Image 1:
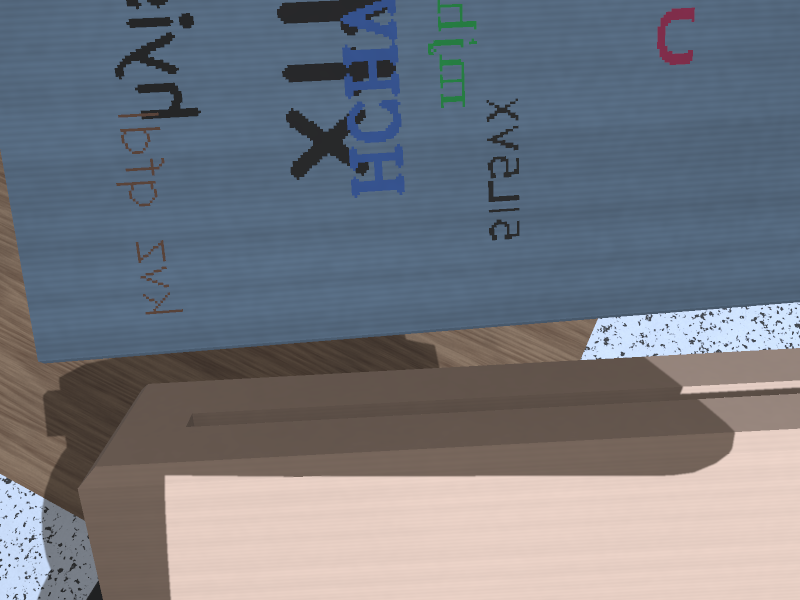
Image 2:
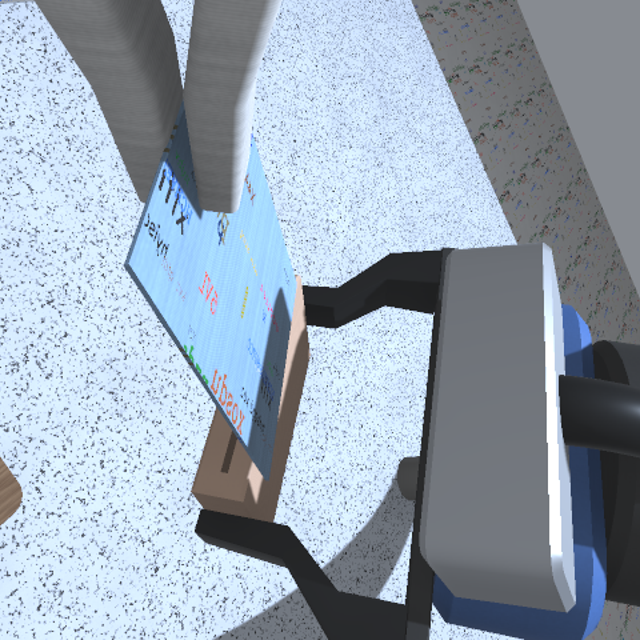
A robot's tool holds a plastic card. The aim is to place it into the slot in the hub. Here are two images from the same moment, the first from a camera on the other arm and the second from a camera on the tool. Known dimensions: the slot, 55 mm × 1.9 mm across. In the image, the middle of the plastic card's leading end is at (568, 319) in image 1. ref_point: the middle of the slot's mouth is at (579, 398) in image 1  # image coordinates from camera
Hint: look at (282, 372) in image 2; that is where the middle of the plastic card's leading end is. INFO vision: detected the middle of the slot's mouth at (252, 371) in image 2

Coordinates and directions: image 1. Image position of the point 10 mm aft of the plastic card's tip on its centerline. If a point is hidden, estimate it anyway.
(569, 126)
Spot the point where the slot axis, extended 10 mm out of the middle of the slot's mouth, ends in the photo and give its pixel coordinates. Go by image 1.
(583, 263)
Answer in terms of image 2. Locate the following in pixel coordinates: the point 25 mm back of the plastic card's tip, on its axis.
(262, 323)
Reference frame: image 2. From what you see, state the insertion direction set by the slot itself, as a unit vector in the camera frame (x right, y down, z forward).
[0.04, 0.59, 0.80]
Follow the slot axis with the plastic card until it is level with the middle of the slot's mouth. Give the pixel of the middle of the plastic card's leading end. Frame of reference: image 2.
(286, 388)
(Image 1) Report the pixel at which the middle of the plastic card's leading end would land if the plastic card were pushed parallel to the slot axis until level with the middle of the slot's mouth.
(565, 487)
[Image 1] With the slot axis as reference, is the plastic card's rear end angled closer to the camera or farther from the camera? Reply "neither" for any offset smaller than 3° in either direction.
Farther
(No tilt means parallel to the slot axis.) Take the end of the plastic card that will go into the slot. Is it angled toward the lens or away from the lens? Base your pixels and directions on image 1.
Toward the lens
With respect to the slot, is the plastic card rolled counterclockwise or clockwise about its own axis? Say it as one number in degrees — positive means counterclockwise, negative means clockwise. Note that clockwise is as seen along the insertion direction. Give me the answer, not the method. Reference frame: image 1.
5.5
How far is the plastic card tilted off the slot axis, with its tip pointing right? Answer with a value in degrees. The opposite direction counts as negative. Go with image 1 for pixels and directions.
1.0
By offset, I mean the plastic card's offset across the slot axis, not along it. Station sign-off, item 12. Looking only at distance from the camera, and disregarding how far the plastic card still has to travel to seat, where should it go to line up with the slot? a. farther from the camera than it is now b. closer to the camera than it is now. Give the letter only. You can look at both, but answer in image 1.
a
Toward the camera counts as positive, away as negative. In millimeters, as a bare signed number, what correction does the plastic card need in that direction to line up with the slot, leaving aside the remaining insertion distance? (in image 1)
-10.9
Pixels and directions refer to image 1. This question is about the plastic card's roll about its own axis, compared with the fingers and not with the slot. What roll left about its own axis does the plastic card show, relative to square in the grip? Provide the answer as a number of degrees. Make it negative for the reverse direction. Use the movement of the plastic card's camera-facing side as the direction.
0.4
